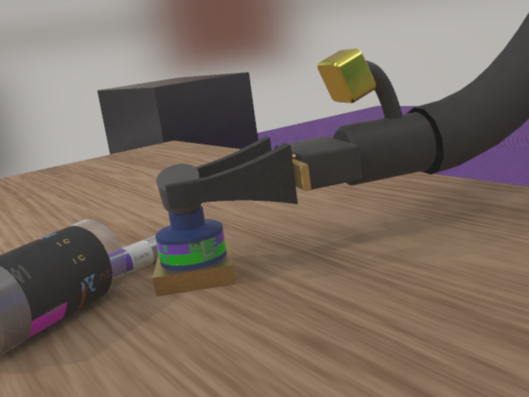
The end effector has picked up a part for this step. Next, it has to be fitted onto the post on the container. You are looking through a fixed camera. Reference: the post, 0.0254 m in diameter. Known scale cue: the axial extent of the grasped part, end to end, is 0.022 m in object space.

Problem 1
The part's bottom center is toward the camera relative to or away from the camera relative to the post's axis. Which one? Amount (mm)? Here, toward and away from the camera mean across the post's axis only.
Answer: Hard to tell from this view: somewhere between 2.0 mm toward and 11.0 mm away. A closer look or another angle would help.
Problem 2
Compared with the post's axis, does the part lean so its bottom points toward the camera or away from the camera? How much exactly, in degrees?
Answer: away, 28°
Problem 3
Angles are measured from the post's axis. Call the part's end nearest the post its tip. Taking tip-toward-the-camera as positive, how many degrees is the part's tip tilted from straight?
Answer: -28 degrees
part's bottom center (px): (183, 199)
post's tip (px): (185, 209)
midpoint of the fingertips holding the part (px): (163, 191)
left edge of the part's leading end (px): (162, 204)
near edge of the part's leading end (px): (186, 213)
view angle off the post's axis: 76°
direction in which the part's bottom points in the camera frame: [0.09, 0.73, 0.68]
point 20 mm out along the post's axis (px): (180, 182)
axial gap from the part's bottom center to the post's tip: 7.2 mm
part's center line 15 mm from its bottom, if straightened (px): (179, 179)
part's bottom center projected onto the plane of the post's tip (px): (184, 209)
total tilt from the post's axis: 29°
